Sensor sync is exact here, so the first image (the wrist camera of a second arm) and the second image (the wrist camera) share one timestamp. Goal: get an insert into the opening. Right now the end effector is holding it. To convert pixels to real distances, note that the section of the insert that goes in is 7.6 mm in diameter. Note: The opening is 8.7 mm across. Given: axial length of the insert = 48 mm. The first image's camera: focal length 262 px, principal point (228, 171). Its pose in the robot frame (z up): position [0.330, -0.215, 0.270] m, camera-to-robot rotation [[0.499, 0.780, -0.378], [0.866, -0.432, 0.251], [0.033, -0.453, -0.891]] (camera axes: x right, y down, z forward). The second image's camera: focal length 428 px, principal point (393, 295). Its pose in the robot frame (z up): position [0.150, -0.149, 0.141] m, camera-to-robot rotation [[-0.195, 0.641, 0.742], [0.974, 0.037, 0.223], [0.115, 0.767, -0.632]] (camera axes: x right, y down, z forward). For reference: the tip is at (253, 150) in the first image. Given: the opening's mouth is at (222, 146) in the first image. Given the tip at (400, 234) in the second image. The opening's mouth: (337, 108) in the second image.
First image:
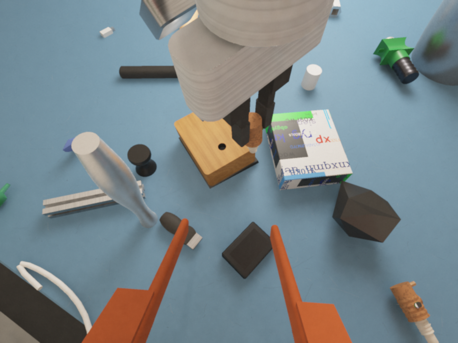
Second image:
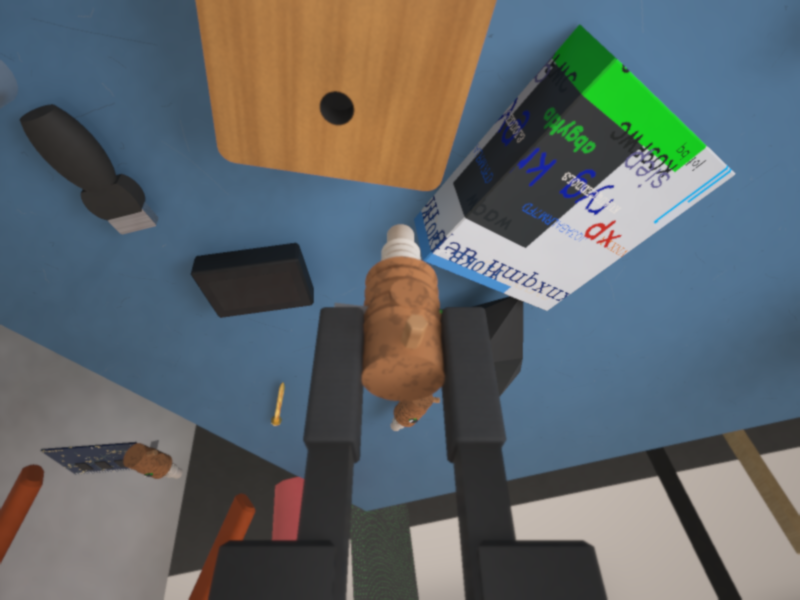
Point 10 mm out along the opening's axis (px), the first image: (221, 141)
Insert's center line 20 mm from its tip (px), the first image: (252, 139)
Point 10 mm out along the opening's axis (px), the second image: (333, 129)
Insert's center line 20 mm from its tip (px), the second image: (401, 284)
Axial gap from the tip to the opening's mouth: 13 mm
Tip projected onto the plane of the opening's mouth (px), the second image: (399, 206)
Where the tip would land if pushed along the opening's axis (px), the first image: (252, 155)
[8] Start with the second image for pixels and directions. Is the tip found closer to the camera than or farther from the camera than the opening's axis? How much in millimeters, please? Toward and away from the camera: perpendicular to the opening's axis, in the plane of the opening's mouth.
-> 28 mm farther
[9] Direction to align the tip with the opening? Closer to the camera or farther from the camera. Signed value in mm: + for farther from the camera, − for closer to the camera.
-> -28
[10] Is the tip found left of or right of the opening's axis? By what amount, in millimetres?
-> 19 mm right
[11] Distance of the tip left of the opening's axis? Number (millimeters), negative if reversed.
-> -19
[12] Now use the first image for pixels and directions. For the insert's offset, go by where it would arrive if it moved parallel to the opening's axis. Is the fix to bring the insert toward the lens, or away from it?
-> Away from the lens, 14 mm.
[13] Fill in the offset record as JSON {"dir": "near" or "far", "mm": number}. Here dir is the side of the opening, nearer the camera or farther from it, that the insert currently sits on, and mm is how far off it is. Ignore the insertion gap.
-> {"dir": "near", "mm": 14}
